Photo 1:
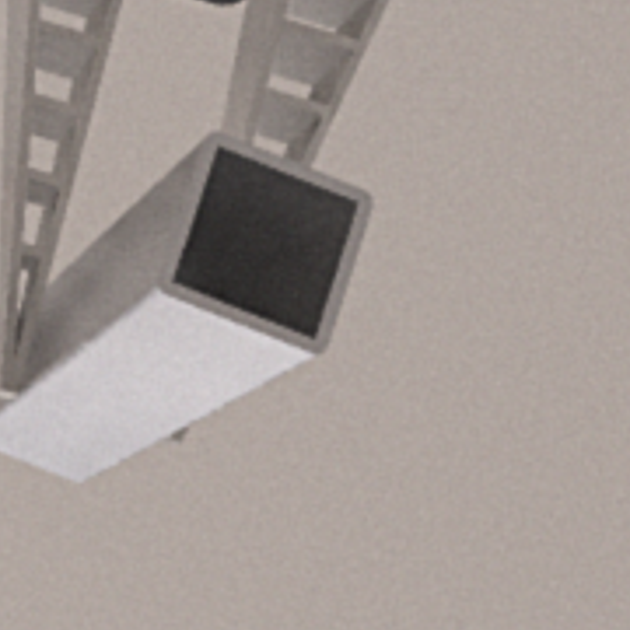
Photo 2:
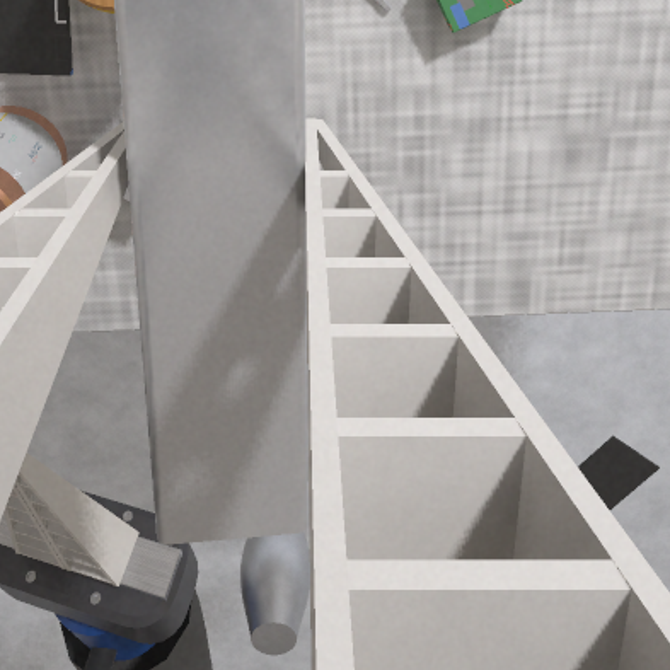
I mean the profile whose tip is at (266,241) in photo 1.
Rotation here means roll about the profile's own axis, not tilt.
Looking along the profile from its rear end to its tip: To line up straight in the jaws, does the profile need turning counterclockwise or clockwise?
Clockwise
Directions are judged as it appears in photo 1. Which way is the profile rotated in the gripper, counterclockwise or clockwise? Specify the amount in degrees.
Clockwise, 5°
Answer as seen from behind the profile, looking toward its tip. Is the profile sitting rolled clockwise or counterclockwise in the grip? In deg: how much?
Counterclockwise, 5°
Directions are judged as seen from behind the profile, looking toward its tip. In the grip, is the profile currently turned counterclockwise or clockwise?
Counterclockwise
